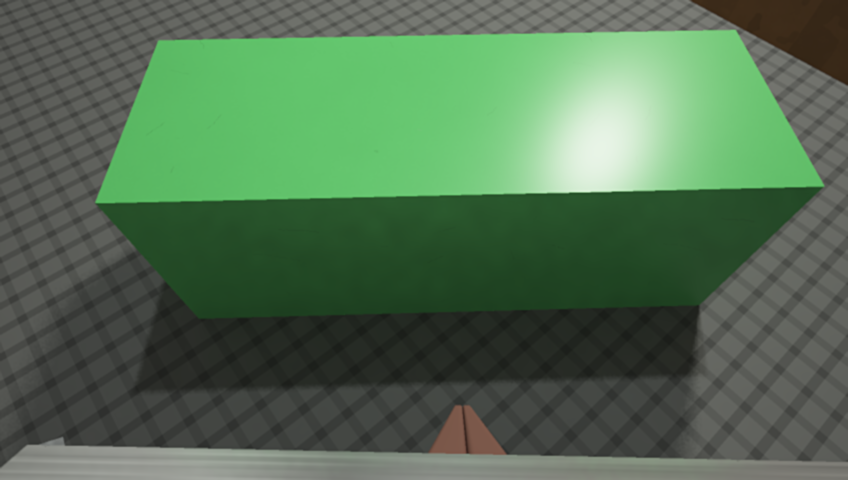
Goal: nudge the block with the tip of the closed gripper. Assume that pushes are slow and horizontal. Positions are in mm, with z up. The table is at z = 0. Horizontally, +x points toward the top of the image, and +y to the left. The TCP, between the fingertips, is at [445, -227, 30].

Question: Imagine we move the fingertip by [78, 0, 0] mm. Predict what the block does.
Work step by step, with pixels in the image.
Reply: The push goes from [462, 411] to [452, 190].
In the image, it goes mostly up.
The center of mass is at [450, 183]. Projected to the push's height, it's at [449, 193].
The push's line passes through the center of mass.
Pushing up, through the center of mass, slides it with almost no turn.
Answer: It slides along with almost no turn.

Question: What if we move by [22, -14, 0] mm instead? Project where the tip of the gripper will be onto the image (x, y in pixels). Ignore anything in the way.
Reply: [506, 337]

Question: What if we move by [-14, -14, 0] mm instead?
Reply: [517, 467]
